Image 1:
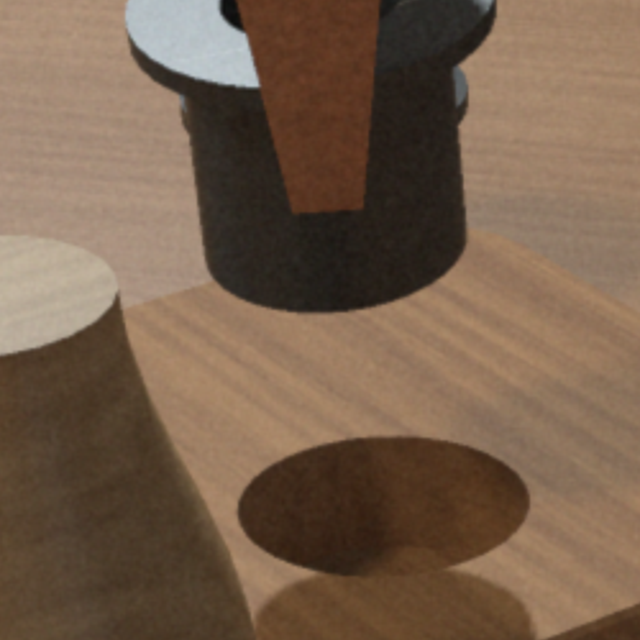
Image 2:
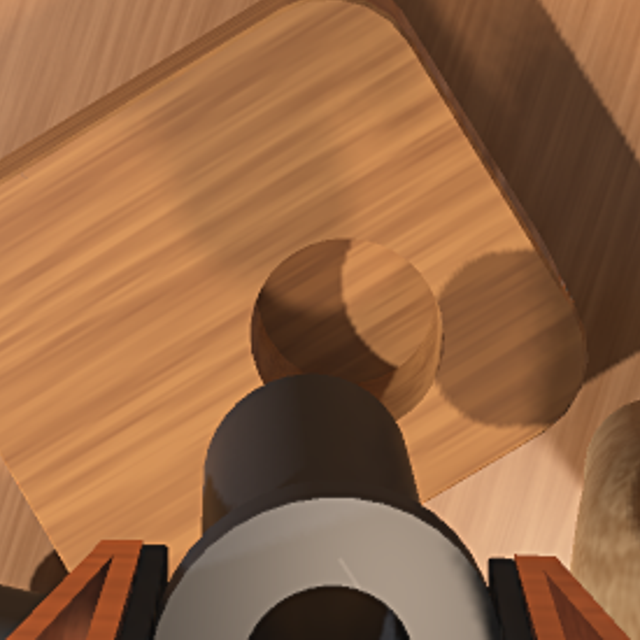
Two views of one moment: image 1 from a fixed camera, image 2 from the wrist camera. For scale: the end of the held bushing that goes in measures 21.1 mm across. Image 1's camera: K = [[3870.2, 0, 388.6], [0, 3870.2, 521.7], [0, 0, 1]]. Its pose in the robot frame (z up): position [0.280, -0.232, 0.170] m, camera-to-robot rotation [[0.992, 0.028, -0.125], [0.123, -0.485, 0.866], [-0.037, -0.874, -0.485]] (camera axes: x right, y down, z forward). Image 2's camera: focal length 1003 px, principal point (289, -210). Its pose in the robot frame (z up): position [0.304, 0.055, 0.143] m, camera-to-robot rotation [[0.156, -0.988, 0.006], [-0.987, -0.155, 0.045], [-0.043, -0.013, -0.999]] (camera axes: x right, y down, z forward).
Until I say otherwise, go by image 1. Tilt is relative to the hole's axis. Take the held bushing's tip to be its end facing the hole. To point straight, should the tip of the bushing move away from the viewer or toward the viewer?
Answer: toward
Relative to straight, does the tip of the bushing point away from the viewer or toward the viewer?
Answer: away
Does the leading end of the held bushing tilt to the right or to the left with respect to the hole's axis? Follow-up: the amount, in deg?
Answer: right, 3 degrees
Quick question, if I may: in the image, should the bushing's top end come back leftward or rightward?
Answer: It should come back 3° rightward.
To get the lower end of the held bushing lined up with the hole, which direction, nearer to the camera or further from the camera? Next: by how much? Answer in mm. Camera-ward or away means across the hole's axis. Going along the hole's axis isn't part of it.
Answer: nearer, 4.3 mm
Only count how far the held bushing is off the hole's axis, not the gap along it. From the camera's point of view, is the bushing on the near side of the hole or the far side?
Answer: The far side.
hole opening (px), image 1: (383, 504)
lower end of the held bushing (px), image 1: (335, 243)
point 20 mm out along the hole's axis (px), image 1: (373, 282)
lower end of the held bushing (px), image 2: (306, 474)
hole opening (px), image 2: (346, 335)
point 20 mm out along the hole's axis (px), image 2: (349, 438)
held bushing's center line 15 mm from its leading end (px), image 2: (319, 597)
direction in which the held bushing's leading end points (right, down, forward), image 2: [-0.06, -0.04, 1.00]
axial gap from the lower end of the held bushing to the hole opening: 21.6 mm
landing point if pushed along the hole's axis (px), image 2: (311, 358)
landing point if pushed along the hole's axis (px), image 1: (347, 480)
